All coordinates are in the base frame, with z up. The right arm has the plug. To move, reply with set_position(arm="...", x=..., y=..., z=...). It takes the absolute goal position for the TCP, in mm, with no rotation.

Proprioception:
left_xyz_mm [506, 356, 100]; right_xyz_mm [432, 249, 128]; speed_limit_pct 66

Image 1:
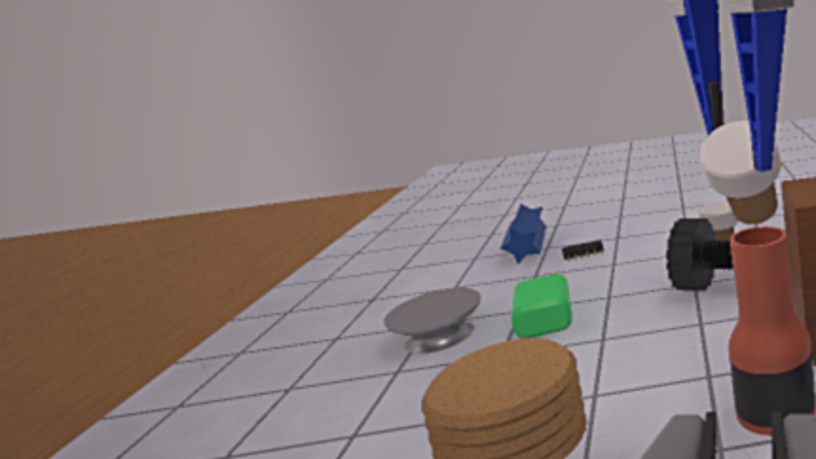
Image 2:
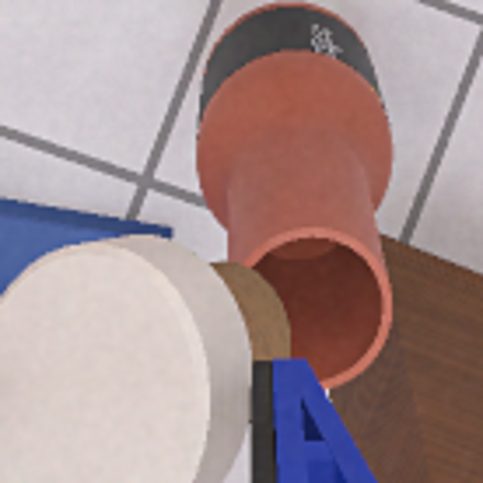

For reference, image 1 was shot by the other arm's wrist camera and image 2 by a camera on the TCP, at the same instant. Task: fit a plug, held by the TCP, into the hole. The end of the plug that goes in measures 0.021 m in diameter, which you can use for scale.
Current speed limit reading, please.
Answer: 66%
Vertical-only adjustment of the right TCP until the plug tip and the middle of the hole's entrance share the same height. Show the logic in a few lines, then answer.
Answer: Now at [432, 249, 128]
Move by [0, 0, -18]
x: 432 + 0 = 432
y: 249 + 0 = 249
z: 128 - 18 = 110
Answer: set_position(arm="right", x=432, y=249, z=110)
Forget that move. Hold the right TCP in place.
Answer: set_position(arm="right", x=432, y=249, z=128)
